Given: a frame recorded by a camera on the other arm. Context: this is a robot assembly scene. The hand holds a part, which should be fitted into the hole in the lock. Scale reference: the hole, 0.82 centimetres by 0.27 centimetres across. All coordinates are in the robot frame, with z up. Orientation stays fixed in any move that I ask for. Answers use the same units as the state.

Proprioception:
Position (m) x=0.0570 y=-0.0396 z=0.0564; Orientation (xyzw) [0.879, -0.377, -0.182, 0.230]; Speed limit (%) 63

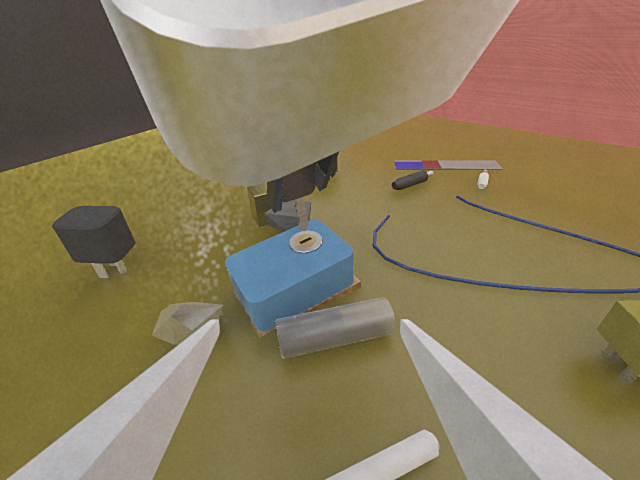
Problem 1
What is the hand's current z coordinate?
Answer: 0.0564
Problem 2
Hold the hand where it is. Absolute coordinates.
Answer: x=0.0570 y=-0.0396 z=0.0564
